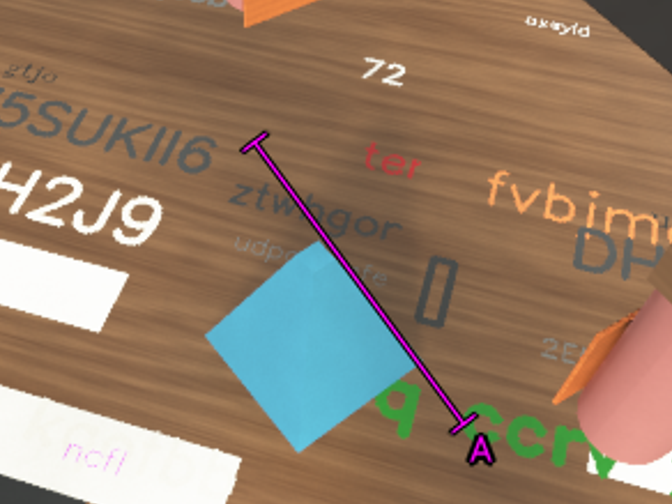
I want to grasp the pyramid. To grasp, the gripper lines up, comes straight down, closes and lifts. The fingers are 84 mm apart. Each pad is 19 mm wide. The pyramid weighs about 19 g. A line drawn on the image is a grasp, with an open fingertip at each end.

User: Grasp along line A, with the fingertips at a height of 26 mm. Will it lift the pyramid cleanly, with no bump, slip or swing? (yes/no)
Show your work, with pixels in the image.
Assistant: Open fingertips: (254, 142) and (463, 423)
Way in: clear.
The fingers overlap it by 13 mm from their tips.
Width at the pads: 16 mm
Once gripped, the pads press on it about 25° from head-on.
Weight: about 19 g
Center of mass: (313, 325), 4 mm horizontally from the middle of where it's gripped
The pads can hold that.
Answer: yes
